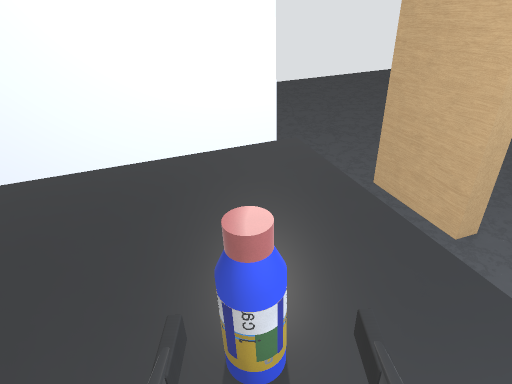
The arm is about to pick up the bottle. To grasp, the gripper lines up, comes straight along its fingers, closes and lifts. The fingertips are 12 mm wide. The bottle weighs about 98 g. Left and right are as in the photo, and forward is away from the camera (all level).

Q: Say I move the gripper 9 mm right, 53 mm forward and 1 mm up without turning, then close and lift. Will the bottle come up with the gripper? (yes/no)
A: no

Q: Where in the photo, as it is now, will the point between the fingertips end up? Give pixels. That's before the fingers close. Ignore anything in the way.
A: (282, 238)
